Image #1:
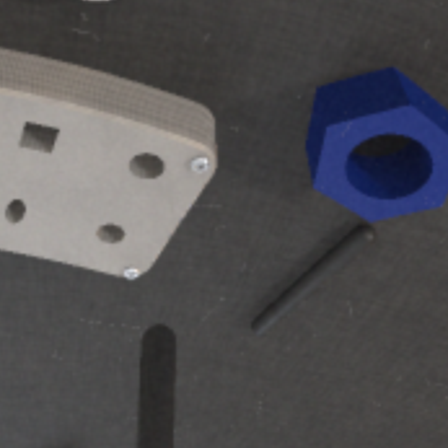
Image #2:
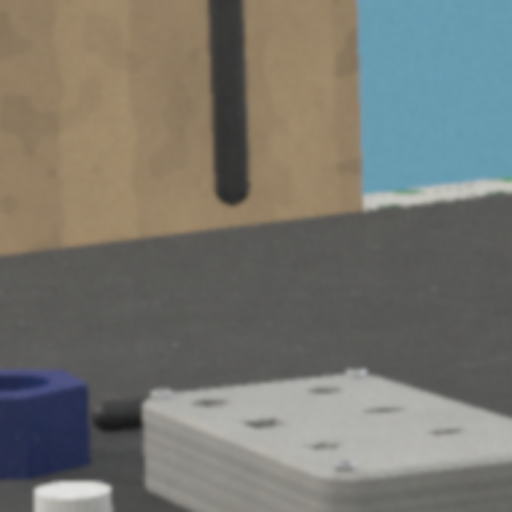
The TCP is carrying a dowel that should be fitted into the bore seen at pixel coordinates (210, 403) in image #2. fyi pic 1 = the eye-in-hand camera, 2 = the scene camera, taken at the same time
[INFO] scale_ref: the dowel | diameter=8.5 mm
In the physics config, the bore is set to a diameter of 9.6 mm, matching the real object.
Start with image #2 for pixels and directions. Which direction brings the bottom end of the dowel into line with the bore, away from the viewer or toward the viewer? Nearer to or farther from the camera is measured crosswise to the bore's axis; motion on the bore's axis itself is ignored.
toward
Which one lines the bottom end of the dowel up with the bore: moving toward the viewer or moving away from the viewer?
toward
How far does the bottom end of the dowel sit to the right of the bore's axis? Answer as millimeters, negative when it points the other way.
+6.7
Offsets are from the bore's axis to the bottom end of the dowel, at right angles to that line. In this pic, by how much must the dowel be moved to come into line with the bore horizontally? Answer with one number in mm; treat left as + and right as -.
+6.7 mm
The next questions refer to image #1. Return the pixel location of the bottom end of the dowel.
[159, 327]
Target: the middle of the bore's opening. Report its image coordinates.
[146, 166]
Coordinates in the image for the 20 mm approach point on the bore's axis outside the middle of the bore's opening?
[143, 215]
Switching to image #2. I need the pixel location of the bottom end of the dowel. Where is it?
[232, 205]
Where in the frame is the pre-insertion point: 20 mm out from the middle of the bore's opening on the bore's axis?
[207, 318]
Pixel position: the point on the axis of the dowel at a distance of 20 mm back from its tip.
[229, 121]
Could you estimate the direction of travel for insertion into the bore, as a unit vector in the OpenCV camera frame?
[0.05, 0.99, 0.12]
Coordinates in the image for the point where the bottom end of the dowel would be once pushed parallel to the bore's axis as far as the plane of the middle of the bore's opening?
[238, 391]
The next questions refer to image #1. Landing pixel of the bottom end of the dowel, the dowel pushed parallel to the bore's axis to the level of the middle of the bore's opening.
[164, 205]
